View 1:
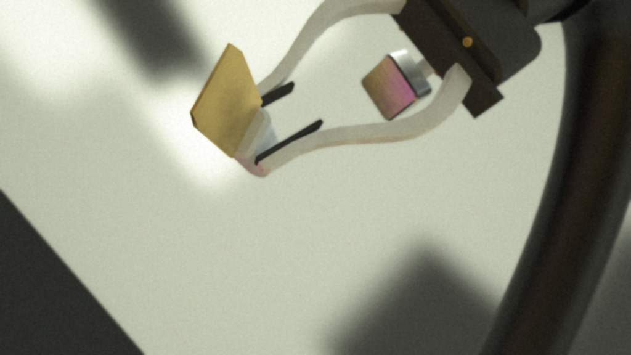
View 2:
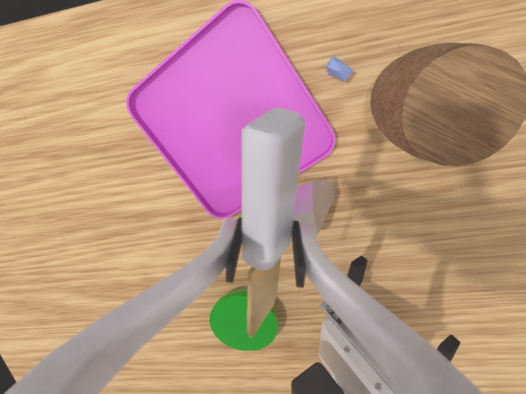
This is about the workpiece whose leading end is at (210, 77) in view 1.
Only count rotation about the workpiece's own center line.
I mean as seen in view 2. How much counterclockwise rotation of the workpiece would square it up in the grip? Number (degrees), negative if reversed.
28
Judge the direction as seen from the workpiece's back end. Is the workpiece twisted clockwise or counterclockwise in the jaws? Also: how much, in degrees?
Clockwise, 28°
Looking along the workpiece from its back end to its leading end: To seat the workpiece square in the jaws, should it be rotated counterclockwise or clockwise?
Counterclockwise
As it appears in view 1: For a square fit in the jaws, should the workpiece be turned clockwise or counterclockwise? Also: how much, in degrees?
Clockwise, 28°
